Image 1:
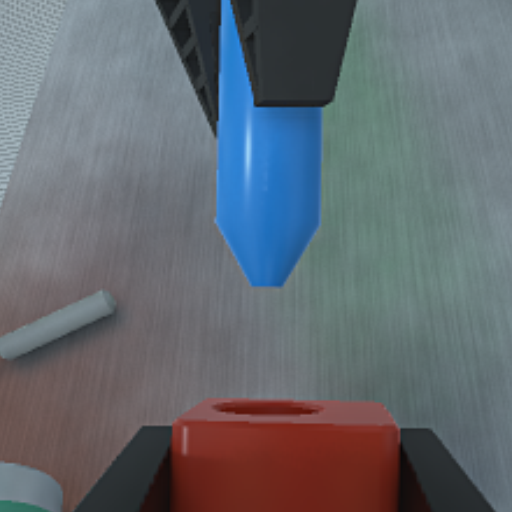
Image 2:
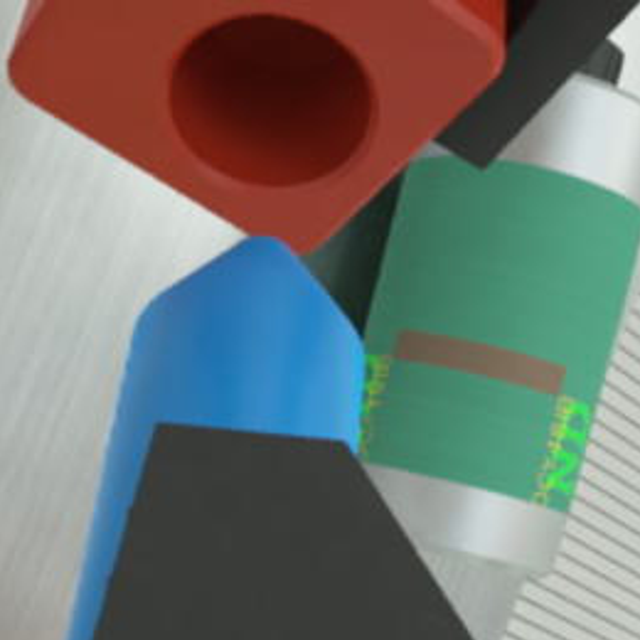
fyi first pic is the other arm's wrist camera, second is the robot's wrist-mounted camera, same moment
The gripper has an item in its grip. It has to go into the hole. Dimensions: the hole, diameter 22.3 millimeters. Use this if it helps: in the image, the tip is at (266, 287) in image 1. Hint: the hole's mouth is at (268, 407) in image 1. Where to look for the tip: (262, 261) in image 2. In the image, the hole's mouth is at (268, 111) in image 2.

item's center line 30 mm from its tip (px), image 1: (269, 144)
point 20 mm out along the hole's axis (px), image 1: (270, 312)
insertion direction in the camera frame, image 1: [-0.02, 1.00, -0.04]
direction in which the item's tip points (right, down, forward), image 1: [-0.02, 1.00, -0.04]
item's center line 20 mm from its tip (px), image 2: (238, 415)
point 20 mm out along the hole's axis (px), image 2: (247, 237)
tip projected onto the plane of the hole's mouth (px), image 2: (287, 98)
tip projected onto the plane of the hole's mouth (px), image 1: (264, 409)
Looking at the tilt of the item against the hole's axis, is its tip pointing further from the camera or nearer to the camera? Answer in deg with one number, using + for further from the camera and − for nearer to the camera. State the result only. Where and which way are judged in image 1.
0
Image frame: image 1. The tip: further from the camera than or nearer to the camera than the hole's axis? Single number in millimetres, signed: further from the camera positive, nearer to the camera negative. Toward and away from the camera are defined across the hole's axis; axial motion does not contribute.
-2.7
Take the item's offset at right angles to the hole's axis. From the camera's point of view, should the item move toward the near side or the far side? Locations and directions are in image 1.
Toward the far side.
